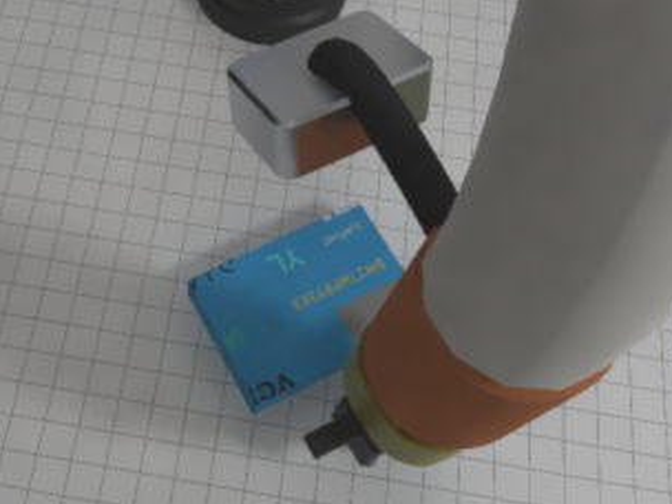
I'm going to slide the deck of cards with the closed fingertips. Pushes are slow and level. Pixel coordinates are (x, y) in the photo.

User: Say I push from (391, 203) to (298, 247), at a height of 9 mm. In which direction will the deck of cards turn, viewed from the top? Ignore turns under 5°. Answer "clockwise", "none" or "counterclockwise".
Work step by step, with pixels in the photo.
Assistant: In the photo, it goes mostly left.
The center of mass is at (307, 304).
The push's line passes above the center of mass.
Pushing left, above the center of mass, turns it counterclockwise.
Answer: counterclockwise
